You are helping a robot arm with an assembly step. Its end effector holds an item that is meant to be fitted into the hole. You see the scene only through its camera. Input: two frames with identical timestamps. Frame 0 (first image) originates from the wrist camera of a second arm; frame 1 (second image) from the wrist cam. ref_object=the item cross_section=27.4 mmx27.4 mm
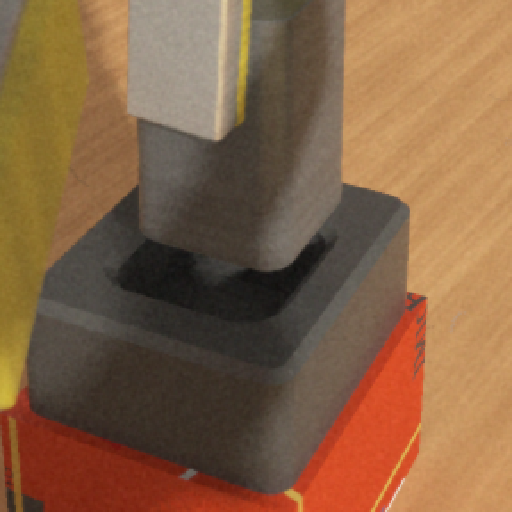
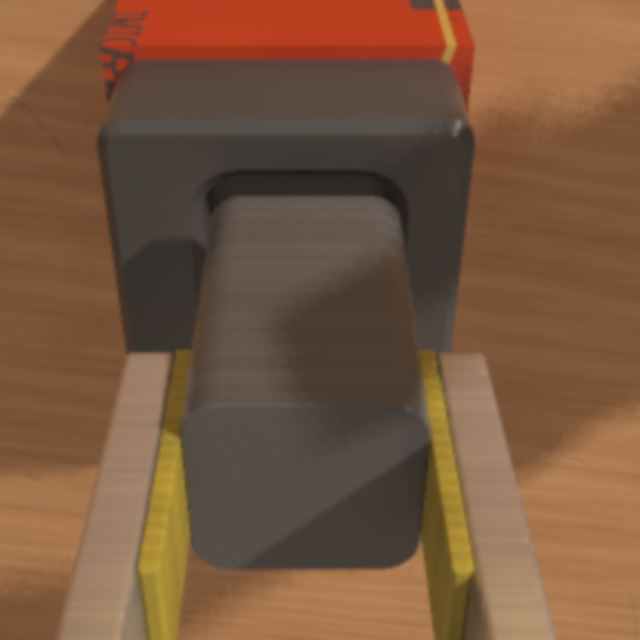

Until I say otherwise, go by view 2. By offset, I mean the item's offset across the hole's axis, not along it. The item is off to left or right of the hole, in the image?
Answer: Right

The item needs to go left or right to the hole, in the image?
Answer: Left

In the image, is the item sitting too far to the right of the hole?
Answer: Yes

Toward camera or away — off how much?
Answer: 4.3 mm toward the camera.

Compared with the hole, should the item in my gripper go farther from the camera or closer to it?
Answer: It should go farther from the camera.

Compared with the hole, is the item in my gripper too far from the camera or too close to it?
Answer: It's too close to the camera.
